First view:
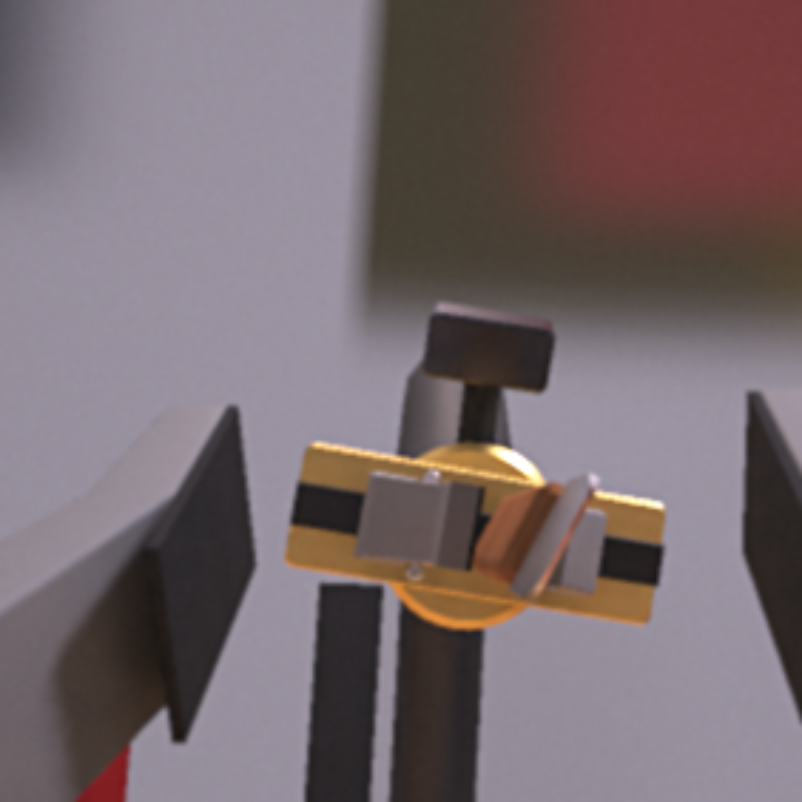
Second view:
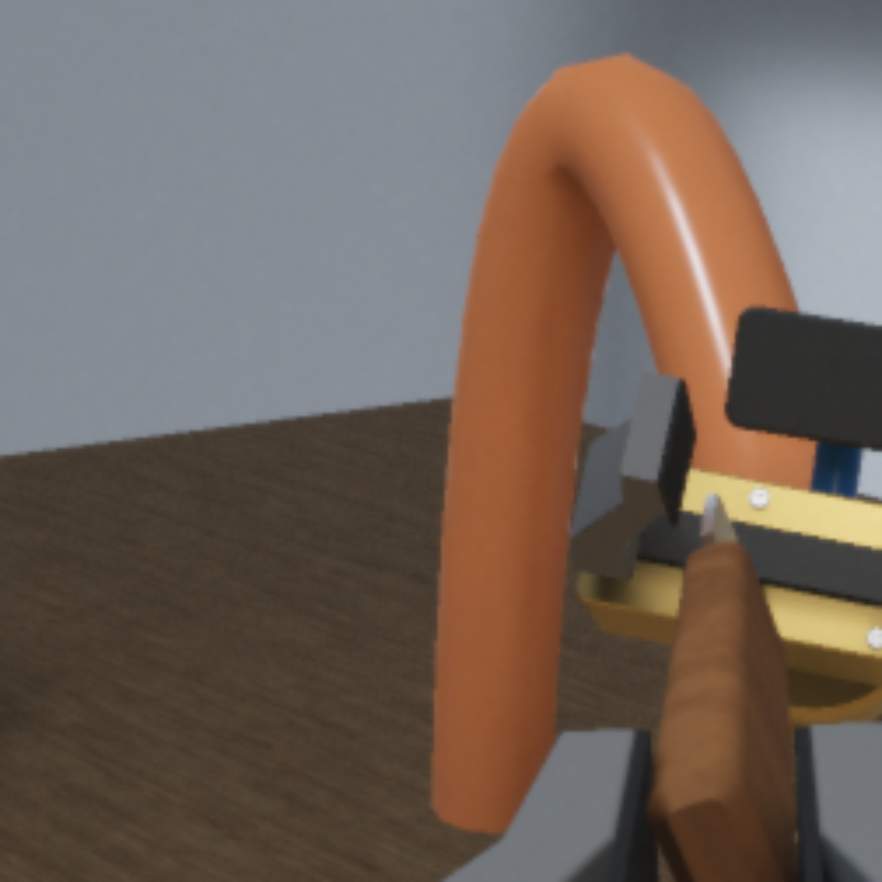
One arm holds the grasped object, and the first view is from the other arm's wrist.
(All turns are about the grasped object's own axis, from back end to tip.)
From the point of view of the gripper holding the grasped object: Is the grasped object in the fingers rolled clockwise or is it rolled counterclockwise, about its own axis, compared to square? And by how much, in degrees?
counterclockwise, 19 degrees
